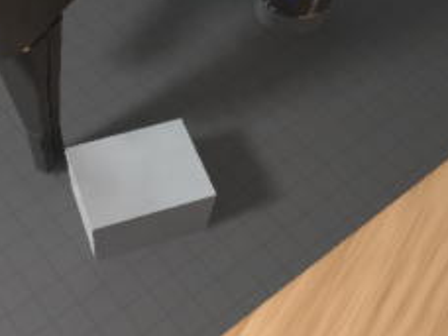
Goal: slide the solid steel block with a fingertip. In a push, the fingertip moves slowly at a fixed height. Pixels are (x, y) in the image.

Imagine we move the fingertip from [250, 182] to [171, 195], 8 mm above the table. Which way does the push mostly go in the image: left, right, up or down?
left

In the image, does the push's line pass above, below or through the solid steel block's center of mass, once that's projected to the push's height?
Through it

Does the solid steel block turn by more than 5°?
No
